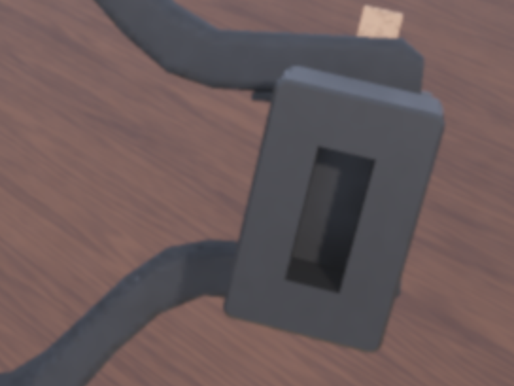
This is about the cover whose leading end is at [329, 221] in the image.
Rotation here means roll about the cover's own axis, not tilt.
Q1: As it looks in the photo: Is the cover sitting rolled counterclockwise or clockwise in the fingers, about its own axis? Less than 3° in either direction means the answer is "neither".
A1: Clockwise
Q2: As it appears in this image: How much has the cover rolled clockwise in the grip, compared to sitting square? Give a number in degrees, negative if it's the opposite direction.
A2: 9.8
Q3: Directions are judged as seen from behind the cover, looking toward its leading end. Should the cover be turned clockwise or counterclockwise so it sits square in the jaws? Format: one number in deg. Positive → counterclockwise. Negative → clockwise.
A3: -9.8
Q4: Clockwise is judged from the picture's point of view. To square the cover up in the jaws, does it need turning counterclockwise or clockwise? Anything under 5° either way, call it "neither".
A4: Counterclockwise
